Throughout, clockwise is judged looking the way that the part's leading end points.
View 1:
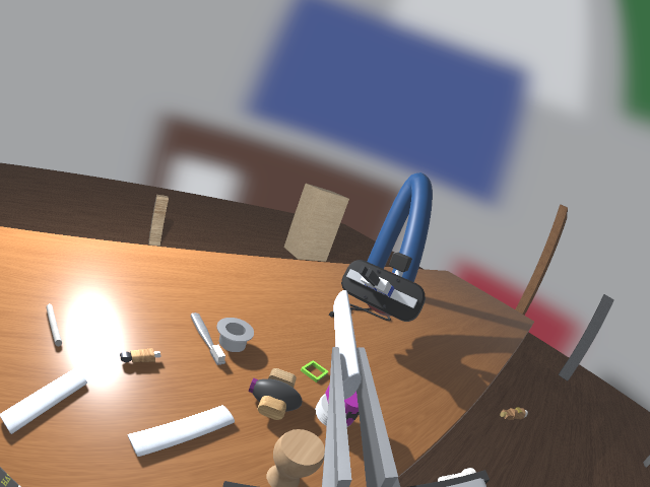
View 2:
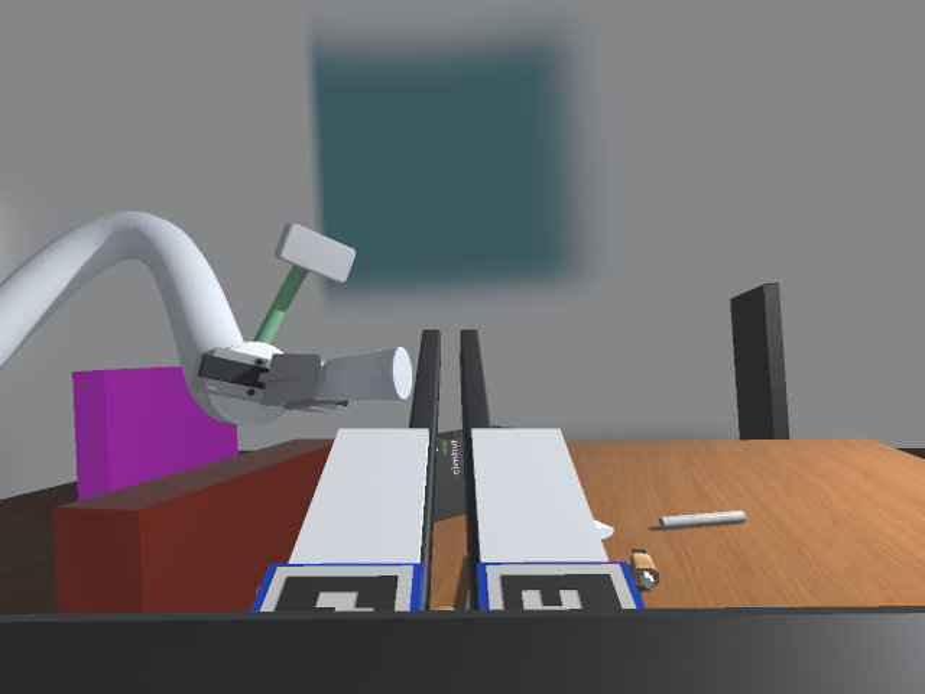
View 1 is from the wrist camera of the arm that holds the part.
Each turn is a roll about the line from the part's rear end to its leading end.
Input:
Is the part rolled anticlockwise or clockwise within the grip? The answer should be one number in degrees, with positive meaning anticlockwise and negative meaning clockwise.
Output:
-17

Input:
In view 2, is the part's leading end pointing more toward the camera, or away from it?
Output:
Toward

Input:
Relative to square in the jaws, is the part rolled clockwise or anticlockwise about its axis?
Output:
Clockwise
